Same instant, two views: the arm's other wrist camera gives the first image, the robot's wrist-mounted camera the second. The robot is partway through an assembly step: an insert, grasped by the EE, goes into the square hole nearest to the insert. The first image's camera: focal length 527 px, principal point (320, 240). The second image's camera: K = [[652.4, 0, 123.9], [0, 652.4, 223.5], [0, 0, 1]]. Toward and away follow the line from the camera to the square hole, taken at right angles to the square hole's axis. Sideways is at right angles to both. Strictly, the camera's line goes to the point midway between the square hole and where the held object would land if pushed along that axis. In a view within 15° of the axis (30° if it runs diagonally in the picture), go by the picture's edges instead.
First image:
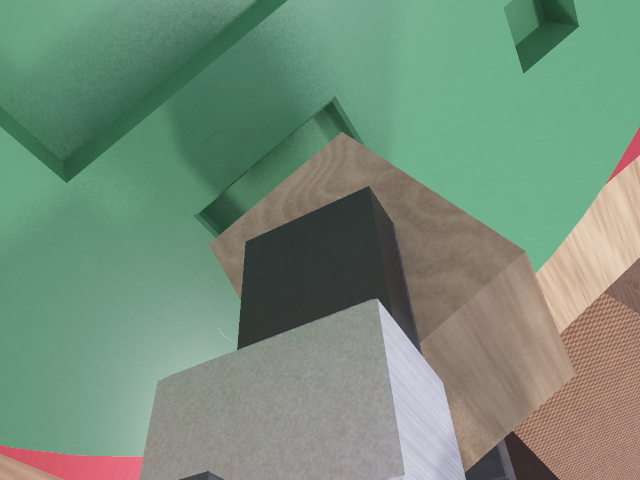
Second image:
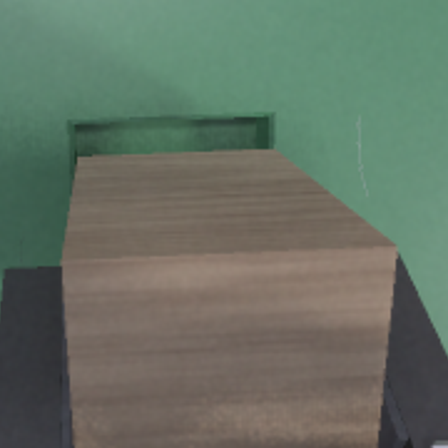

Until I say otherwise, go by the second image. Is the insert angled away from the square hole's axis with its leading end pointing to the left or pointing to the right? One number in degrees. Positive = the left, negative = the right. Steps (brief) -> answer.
Leading end at (177, 245)
50 mm back along its center line: (222, 382)
If it were straight, that would be at (222, 382)
The difference has a component of 0.0 px to the right
At about 8.07 px/mm, that's 0.0 / 8.07 = 0.0 mm
Its tail end leans asin(0.0 / 50) = 0° that way
Answer: 0
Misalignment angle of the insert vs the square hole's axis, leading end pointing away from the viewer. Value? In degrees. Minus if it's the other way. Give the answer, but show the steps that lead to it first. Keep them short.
Leading end at (177, 245)
50 mm back along its center line: (222, 382)
If it were straight, that would be at (222, 382)
The difference has a component of 0.0 px toward the viewer
At about 6.99 px/mm, that's 0.0 / 6.99 = 0.0 mm
Its tail end leans asin(0.0 / 50) = 0° that way
Answer: 0
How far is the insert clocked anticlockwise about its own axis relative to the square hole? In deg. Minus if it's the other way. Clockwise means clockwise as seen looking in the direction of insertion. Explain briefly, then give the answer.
Across its leading end, its midline runs from (83, 249) to (271, 241)
Matched to the square hole, that would run from (83, 249) to (271, 241)
So it's rolled about 0°
Answer: 0
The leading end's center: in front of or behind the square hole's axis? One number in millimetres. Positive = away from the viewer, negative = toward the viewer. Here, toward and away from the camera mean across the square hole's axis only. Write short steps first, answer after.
The second image: leading end at (177, 245), square hole at (172, 215)
The first image: leading end at (318, 240), square hole at (310, 214)
Let g be the gap along the axis, d the offset away from the second image's camera, and s the offset to the right in the second image
s ≈ -1.0 mm
In the second image it looks 5.8 mm out along the axis: 0.32 g + 0.95 d + 0.01 s = 5.8
In the first image it looks 5.5 mm out along the axis: 0.59 g + 0.16 d + 0.79 s = 5.5
Solving: g = 9.9 mm, d = 2.8 mm
Answer: 2.8
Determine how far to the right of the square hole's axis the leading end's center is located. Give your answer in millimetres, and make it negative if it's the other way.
-1.0
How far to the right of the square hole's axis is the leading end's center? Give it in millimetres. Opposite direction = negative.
-1.0
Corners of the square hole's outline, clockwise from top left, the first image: (199, 215), (333, 102), (402, 214), (291, 308)
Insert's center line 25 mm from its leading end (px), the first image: (372, 298)
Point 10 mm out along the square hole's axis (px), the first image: (328, 232)
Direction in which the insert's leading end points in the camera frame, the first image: [-0.43, -0.46, 0.78]
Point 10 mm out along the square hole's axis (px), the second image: (178, 230)
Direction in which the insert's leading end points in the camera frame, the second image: [-0.03, -0.31, 0.95]
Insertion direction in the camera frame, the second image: [-0.03, -0.31, 0.95]
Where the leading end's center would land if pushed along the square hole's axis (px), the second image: (172, 229)
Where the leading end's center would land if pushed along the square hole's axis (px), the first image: (301, 222)
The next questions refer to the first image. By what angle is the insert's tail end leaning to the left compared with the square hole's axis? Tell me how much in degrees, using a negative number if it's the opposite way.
0
